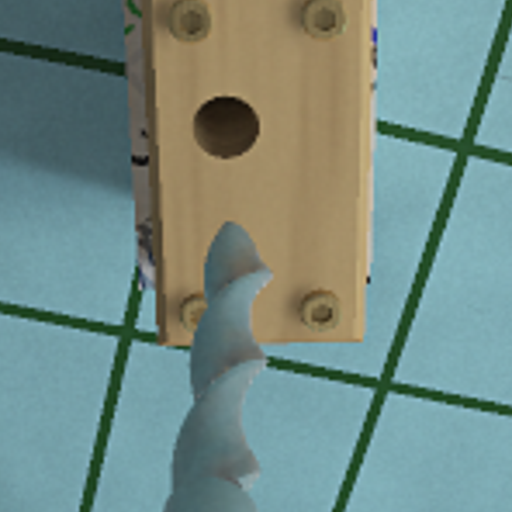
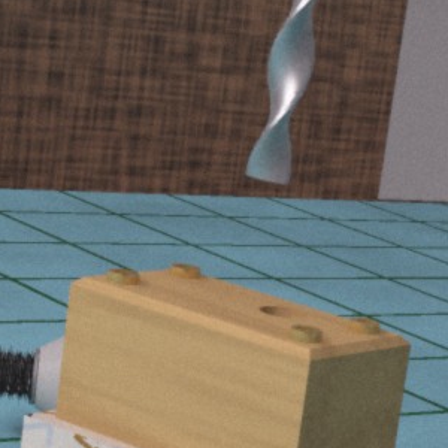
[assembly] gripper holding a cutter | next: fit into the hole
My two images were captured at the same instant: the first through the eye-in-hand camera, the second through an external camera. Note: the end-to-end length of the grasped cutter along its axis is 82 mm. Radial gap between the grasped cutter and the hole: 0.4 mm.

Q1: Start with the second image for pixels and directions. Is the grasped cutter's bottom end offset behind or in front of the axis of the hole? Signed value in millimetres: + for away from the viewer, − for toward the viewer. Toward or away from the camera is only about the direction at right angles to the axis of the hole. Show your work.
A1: The second image: leading end at x=266, y=179, hole at x=283, y=312
The first image: leading end at x=241, y=249, hole at x=225, y=127
Let g be the gap along the axis, d the offset away from the second image's camera, and s the offset to the right in the second image
s ≈ -5.3 mm
In the second image it looks 19.7 mm out along the axis: 0.98 g + 0.21 d = 19.7
In the first image it looks 0.9 mm across the axis (right is positive): -0.81 d - 0.59 s = 0.9
Solving: g = 19.5 mm, d = 2.7 mm
=> 2.7
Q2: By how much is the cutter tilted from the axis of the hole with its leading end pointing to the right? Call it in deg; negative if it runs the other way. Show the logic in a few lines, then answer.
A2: Leading end at x=266, y=179
20 mm back along its center line: x=293, y=49
If it were straight, that would be at x=284, y=48
The difference has a component of 8.9 px to the right
At about 6.71 px/mm, that's 8.9 / 6.71 = 1.3 mm
Its tail end leans asin(1.3 / 20) = 4° that way, so its leading end points to the left
=> -4
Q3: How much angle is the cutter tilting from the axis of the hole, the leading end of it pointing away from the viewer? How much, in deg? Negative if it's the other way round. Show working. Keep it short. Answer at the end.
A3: If it were straight, the cutter would be seen about 82° from end-on
It's seen about 84° from end-on
Its tail end leans 84 - 82 = 2° away from the viewer, so its leading end points toward the viewer
=> -2
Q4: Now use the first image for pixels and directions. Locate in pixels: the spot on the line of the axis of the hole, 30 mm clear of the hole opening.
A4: x=231, y=242
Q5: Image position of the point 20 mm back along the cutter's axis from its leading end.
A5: x=230, y=343
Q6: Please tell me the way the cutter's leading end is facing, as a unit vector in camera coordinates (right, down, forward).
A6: [0.09, -0.49, 0.87]
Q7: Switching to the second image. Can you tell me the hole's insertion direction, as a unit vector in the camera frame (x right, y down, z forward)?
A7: [-0.17, 0.96, 0.24]
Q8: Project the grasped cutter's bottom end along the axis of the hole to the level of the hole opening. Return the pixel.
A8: x=249, y=303
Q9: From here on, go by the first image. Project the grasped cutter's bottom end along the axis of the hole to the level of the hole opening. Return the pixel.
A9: x=236, y=175
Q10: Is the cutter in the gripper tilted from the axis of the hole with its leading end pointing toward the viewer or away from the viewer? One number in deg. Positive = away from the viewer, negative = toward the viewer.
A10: 2
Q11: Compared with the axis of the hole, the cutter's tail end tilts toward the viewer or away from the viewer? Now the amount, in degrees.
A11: Toward, 2°
